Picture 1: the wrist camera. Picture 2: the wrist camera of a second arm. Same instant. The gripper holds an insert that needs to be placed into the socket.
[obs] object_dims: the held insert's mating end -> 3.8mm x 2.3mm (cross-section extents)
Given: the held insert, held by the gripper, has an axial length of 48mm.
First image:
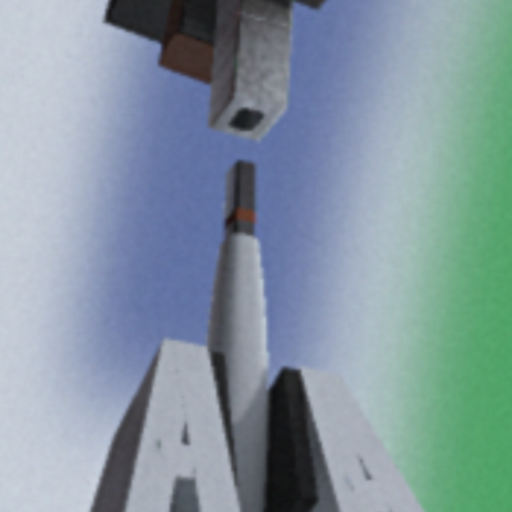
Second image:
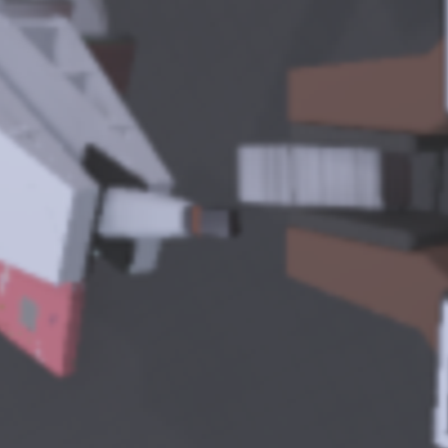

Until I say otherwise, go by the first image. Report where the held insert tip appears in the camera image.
(240, 168)

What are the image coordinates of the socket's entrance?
(246, 119)

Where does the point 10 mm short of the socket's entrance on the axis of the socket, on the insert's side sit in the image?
(239, 207)

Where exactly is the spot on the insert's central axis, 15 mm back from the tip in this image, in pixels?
(237, 299)

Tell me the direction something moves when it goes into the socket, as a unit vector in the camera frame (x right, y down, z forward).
[0.10, -0.90, 0.42]

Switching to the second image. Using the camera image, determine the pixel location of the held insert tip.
(234, 222)

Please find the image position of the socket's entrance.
(254, 172)

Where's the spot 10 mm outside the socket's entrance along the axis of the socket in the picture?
(204, 170)

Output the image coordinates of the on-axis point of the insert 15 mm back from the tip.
(160, 216)

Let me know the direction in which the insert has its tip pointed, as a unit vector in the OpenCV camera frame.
[0.66, -0.06, -0.75]

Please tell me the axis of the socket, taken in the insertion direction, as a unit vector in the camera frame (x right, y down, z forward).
[0.63, -0.07, -0.77]

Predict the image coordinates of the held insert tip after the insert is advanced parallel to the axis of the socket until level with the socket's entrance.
(244, 223)

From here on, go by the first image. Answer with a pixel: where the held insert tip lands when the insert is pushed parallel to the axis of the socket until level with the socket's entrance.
(242, 153)

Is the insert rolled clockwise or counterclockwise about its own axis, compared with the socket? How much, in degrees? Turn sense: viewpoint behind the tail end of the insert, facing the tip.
Hard to tell from this view: probably between 6° clockwise and 29° counterclockwise. I'd look again from closer, or from another side.

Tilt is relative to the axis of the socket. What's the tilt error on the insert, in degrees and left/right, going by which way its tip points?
2° left

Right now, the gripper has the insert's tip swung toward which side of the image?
Left

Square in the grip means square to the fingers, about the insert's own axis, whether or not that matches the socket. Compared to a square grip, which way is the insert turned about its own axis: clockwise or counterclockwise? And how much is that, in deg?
Hard to tell from this view: probably between 20° clockwise and 15° counterclockwise. I'd look again from closer, or from another side.

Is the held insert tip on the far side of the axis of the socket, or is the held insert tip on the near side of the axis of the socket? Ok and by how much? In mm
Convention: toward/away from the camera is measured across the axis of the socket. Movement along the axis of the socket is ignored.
7 mm to the far side
